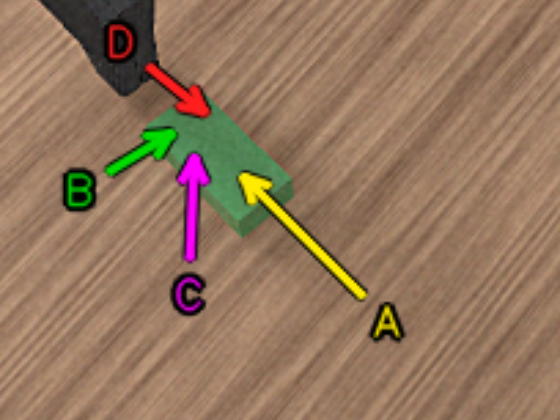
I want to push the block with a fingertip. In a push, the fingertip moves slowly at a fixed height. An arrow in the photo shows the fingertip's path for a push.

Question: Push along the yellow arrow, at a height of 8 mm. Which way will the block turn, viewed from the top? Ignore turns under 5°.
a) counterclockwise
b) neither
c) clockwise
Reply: b
